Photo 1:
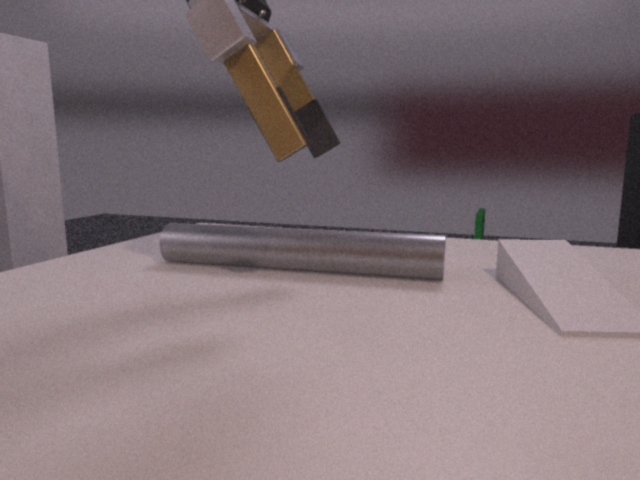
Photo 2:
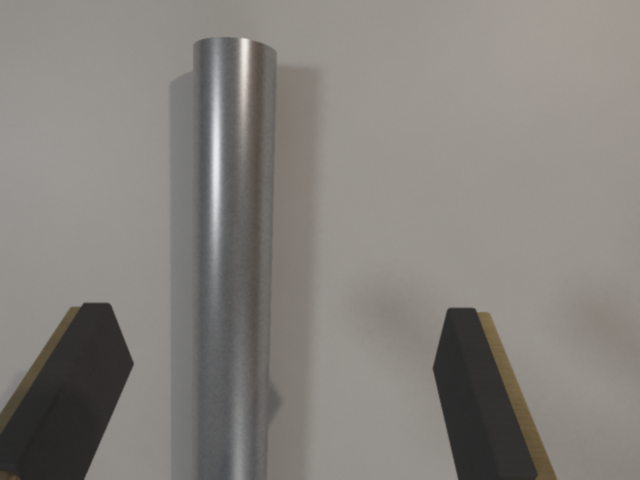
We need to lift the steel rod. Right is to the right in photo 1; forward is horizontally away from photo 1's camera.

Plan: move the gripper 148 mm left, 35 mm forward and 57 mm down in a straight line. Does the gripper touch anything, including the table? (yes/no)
no
